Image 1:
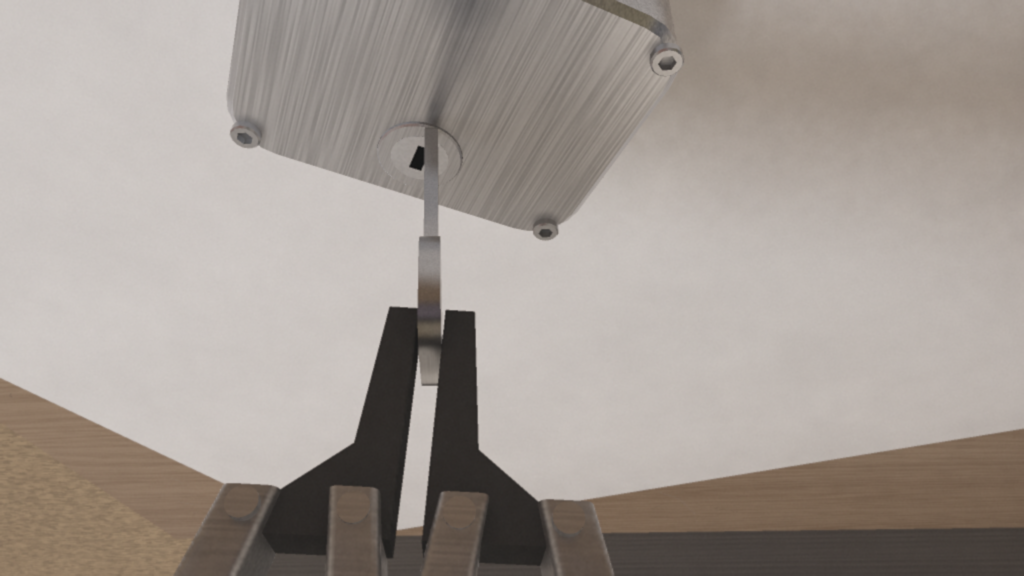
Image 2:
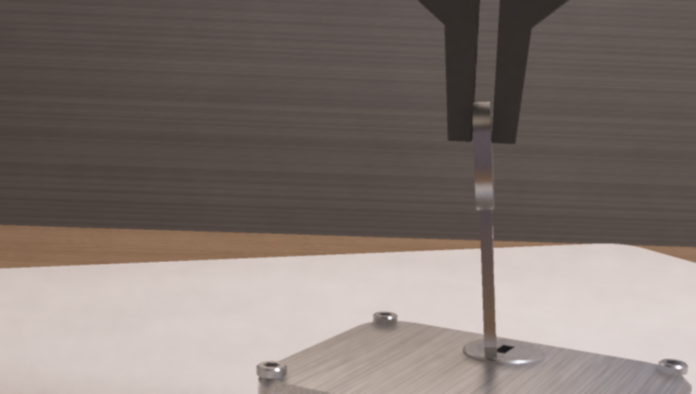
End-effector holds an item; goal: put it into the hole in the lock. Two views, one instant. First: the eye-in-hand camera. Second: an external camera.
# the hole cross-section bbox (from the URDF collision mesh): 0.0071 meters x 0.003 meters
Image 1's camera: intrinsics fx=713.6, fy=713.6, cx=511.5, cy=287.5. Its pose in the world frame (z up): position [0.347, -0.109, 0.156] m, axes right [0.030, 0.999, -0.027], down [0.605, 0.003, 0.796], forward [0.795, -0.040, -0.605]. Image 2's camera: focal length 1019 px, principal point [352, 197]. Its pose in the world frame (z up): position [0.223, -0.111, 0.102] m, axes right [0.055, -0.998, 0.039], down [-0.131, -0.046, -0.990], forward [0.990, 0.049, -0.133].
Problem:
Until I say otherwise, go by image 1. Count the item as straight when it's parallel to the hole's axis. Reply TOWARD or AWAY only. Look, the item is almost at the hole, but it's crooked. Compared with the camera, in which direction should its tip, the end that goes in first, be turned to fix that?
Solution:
AWAY
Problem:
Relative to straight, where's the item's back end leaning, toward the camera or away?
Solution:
It's leaning away from the camera.
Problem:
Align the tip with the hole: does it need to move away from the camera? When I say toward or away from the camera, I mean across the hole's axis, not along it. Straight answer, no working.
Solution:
yes
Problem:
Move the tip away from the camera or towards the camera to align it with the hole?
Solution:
away
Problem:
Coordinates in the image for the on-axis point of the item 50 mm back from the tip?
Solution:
[431, 333]
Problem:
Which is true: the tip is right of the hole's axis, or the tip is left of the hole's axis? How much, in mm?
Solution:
right, 1.7 mm
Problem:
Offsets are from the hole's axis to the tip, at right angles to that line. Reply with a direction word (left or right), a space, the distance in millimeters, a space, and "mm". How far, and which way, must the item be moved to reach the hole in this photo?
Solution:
left 1.7 mm
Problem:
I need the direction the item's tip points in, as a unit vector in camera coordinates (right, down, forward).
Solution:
[-0.06, -0.83, 0.55]
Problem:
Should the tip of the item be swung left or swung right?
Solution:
It should be swung right.
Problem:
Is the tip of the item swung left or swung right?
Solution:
It's swung left.
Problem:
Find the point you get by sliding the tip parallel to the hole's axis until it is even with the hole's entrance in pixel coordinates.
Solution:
[431, 130]
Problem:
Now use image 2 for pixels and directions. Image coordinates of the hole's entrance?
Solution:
[504, 349]
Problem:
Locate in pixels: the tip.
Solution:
[490, 356]
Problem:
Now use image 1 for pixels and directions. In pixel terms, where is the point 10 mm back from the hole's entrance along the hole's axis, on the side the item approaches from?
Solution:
[414, 190]
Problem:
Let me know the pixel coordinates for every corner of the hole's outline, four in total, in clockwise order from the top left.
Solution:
[418, 145], [430, 149], [421, 171], [408, 166]
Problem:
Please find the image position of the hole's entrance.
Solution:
[419, 158]
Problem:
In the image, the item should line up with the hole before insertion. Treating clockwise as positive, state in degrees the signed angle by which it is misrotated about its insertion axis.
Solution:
-20°
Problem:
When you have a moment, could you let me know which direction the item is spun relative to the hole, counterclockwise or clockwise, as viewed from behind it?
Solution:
Counterclockwise
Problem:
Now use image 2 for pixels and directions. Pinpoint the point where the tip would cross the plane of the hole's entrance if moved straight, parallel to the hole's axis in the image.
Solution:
[490, 358]
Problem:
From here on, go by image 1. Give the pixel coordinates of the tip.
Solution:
[431, 131]
